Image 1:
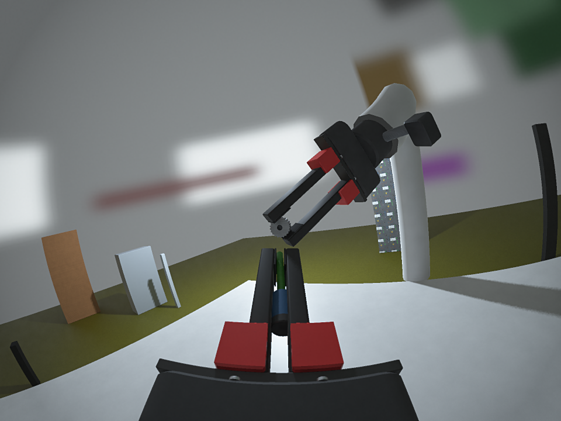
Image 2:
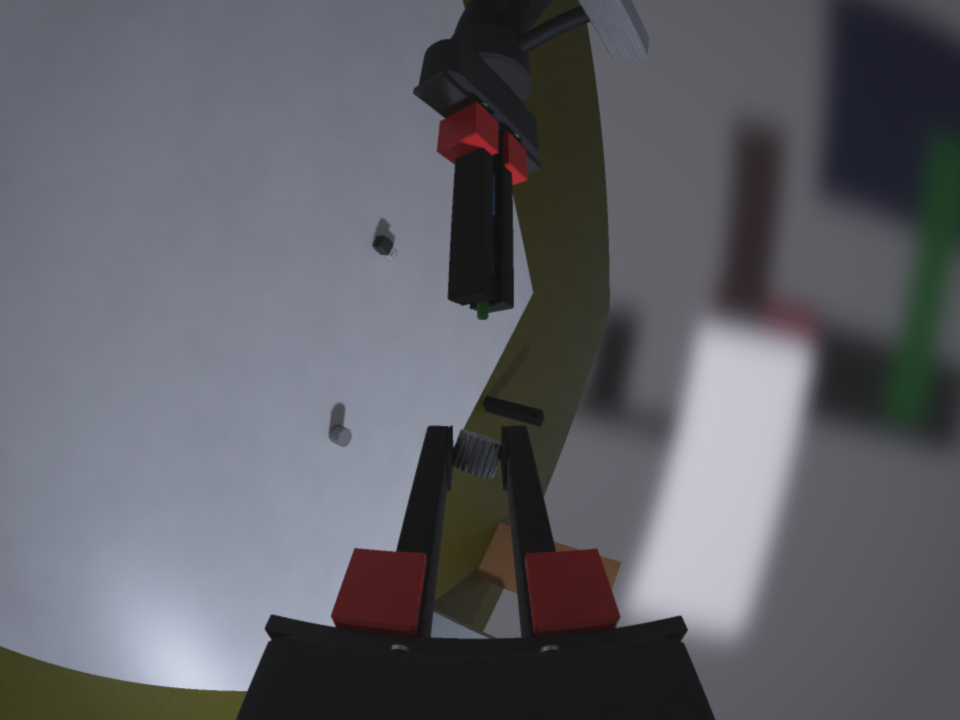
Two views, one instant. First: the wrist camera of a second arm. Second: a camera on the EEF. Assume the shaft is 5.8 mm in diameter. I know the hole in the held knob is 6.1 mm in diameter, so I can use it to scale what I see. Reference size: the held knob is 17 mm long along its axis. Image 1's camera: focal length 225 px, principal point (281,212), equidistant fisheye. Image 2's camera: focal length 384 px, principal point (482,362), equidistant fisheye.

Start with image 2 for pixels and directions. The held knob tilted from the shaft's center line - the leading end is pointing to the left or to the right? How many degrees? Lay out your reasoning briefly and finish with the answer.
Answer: Leading end at (483,437)
10 mm back along its center line: (476,456)
If it were straight, that would be at (483,457)
The difference has a component of 7.0 px to the left
At about 2.09 px/mm, that's 7.0 / 2.09 = 3.3 mm
Its tail end leans asin(3.3 / 10) = 19° that way, so its leading end points to the right
=> 19 degrees right
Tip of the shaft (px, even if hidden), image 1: (279,253)
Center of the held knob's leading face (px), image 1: (279,227)
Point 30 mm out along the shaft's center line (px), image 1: (278,239)
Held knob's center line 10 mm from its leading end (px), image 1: (281,226)
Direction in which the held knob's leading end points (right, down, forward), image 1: [-0.14, 0.02, -0.99]
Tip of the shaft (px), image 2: (482,319)
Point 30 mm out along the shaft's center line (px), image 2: (482,379)
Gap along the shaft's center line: 58.1 mm
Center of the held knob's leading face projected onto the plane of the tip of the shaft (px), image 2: (482,318)
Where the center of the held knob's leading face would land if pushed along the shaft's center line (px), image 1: (281,252)
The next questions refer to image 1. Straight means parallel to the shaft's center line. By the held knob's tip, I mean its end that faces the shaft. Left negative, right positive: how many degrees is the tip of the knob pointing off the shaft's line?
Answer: -9°
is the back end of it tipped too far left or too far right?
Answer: right
